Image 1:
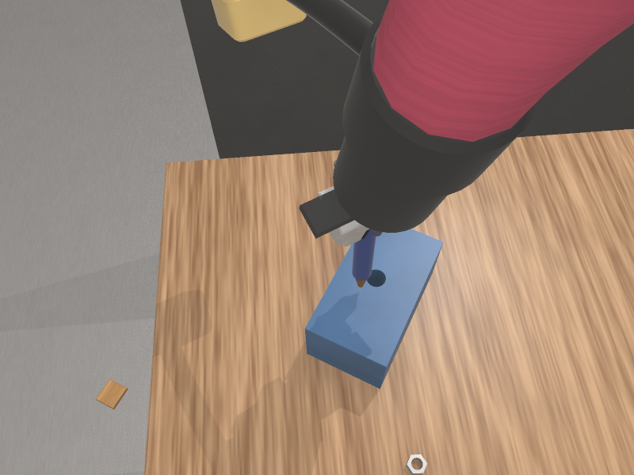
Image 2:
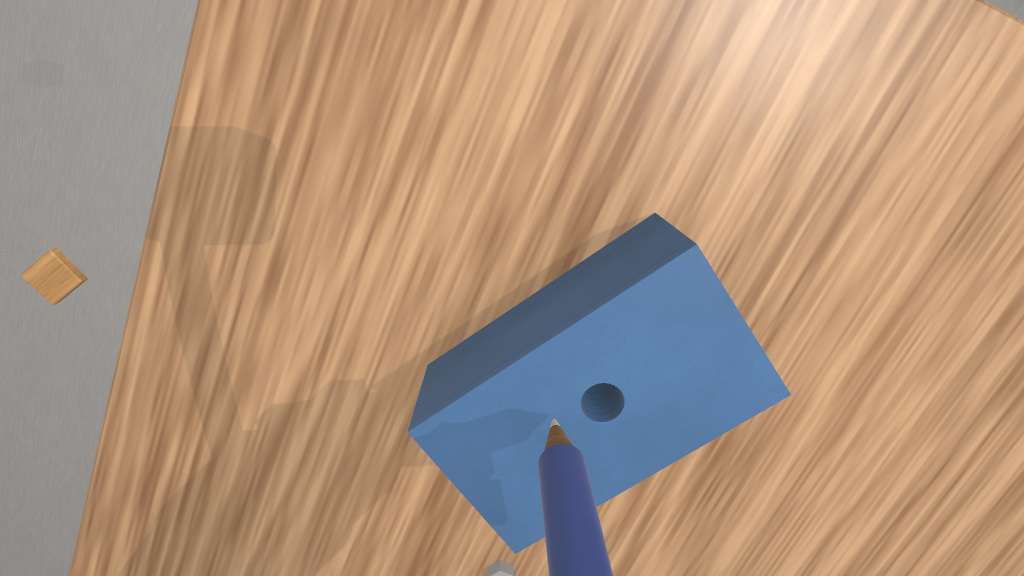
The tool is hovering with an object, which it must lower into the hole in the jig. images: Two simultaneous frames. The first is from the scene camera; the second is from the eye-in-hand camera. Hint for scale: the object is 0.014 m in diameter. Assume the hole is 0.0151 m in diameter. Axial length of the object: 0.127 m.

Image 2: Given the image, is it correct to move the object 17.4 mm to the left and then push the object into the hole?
No. That move goes the wrong way. Move the object 17.4 mm to the right. Then guide it straight in.
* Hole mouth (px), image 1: (376, 278)
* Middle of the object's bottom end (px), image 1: (360, 288)
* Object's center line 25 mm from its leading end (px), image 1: (361, 272)
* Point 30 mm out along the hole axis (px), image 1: (379, 259)
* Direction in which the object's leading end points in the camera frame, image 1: [0.01, 0.55, 0.84]
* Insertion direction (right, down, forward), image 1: [0.00, 0.52, 0.86]
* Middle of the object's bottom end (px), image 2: (554, 420)
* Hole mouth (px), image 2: (602, 402)
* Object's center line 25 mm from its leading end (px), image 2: (561, 463)
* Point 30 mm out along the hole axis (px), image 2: (619, 454)
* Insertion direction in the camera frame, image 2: [-0.01, -0.31, 0.95]
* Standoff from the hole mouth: 4.6 mm
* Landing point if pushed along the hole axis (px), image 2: (553, 413)
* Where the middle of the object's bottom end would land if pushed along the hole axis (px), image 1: (359, 291)
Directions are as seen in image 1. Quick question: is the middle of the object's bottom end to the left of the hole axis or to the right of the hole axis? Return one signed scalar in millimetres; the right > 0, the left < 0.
-10.8
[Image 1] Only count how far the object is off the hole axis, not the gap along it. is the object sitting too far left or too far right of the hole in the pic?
too far left
